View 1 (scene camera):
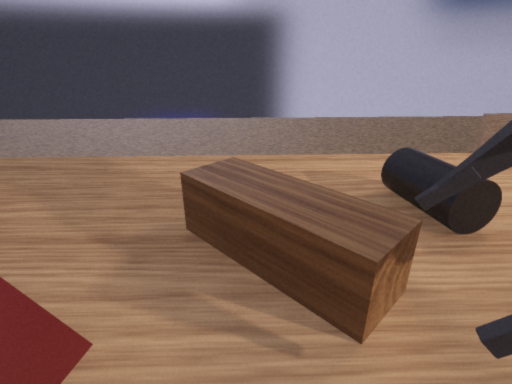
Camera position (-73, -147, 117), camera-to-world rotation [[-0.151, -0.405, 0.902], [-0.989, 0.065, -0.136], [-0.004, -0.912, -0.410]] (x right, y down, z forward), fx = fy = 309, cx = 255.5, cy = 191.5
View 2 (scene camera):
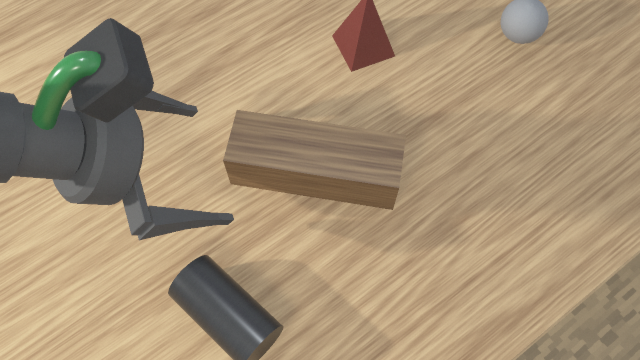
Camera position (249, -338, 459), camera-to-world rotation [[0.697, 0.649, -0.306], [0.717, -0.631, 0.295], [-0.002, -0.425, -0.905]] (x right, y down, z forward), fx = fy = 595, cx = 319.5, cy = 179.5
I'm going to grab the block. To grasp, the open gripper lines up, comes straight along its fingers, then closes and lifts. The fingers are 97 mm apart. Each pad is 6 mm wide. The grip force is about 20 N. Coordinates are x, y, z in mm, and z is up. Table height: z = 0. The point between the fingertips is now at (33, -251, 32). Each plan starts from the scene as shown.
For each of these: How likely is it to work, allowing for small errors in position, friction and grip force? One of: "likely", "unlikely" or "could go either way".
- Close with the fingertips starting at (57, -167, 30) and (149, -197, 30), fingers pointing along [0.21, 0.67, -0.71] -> unlikely
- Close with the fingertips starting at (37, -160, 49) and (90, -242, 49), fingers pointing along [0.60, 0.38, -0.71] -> could go either way
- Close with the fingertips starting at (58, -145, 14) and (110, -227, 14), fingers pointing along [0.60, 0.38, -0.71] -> likely
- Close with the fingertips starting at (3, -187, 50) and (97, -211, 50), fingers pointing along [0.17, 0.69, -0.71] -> unlikely
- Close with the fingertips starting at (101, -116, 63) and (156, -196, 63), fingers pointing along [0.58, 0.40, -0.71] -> unlikely
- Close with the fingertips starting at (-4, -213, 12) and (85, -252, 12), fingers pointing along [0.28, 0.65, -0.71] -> unlikely
